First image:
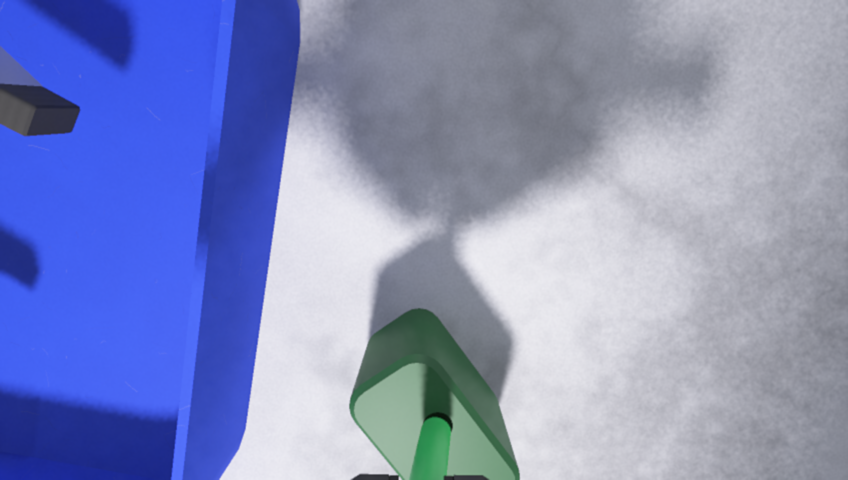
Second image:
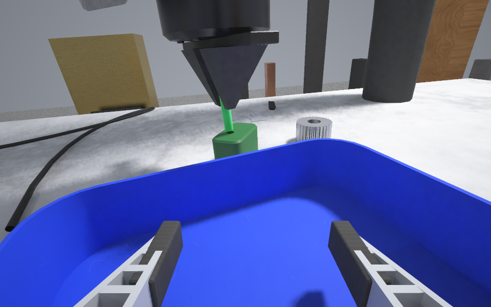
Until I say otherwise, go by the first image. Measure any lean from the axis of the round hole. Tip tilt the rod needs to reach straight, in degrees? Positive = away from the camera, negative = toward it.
-7°
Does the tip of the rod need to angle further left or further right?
Further left
